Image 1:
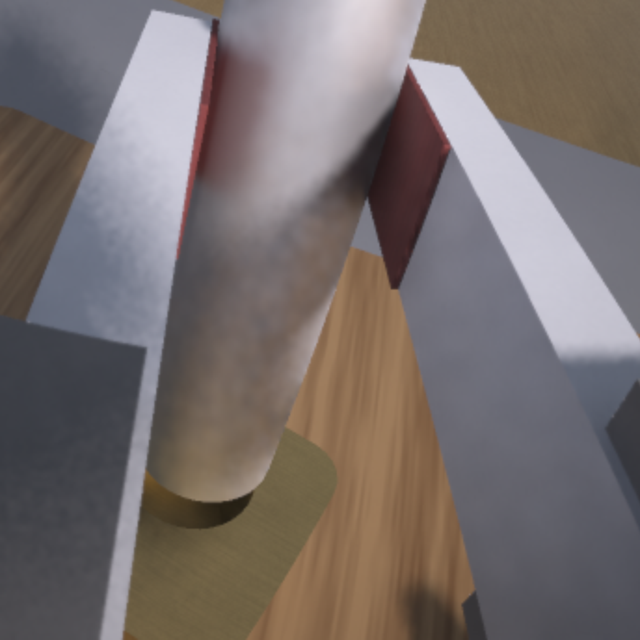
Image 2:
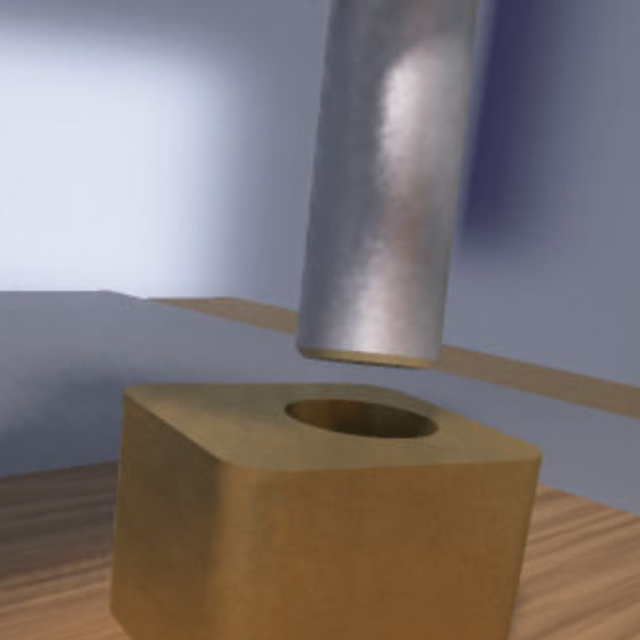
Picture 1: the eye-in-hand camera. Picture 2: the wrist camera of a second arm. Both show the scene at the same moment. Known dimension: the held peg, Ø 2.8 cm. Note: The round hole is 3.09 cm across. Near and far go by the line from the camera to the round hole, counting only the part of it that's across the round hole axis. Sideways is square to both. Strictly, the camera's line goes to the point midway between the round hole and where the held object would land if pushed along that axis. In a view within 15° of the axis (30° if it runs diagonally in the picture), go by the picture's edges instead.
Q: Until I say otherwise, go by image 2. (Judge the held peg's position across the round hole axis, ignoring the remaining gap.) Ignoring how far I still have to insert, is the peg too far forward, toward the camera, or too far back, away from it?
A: It's too far forward.
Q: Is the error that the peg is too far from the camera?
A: No
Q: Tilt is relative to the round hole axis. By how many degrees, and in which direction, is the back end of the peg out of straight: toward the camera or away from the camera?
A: 11.4°, away from the camera
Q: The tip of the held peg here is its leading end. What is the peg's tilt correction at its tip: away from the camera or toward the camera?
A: The tip needs 11.4° away from the camera.
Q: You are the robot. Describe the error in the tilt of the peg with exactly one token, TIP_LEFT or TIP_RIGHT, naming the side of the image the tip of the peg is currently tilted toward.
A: TIP_RIGHT
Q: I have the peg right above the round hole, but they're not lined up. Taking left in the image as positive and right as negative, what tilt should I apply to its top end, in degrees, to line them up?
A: -1.5°
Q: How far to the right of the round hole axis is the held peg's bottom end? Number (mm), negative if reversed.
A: -0.5
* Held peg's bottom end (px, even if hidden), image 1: (203, 453)
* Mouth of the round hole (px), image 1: (190, 468)
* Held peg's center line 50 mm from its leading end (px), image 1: (250, 288)
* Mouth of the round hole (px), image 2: (361, 417)
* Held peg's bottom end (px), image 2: (366, 363)
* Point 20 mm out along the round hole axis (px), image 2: (374, 317)
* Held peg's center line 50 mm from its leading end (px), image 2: (393, 102)
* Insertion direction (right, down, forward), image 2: [-0.11, 0.96, 0.26]
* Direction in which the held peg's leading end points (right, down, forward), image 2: [-0.10, 0.99, 0.07]
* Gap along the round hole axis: 11.1 mm
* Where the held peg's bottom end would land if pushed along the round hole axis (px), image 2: (358, 418)
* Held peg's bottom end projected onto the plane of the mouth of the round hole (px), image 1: (190, 473)
